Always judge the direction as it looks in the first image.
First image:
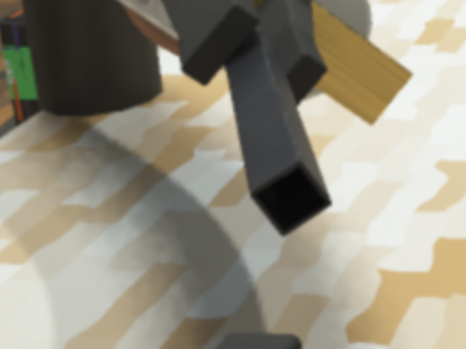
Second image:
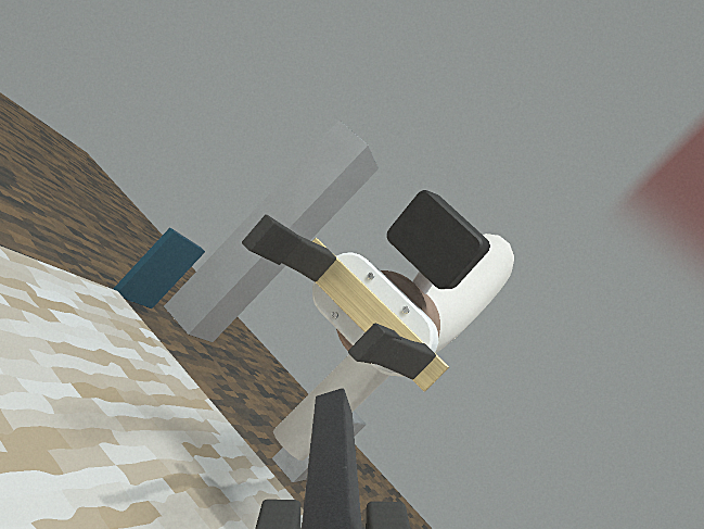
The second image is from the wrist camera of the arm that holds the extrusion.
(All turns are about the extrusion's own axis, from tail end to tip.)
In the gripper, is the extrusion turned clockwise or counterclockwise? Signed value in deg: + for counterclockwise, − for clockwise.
-19
